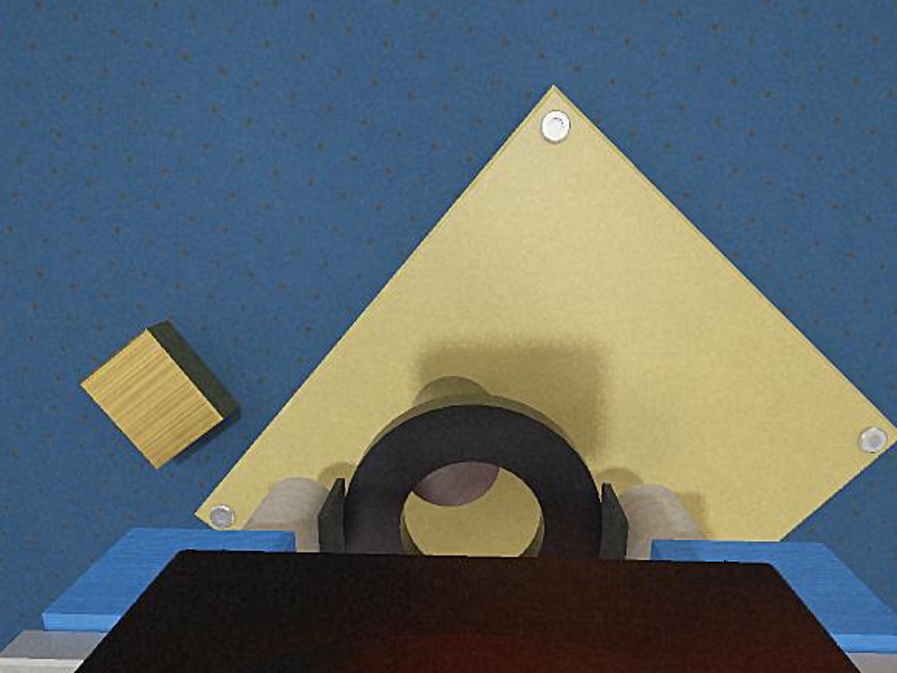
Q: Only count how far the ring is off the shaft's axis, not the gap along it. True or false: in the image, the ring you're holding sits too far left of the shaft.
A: False

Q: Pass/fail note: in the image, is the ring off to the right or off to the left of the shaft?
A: Off to the right

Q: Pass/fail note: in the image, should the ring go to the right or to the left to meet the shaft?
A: To the left

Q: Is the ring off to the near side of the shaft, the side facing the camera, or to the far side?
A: far

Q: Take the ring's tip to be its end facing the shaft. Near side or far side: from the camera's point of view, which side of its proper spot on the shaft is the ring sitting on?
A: Far side

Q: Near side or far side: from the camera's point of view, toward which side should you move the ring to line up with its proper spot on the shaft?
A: Near side
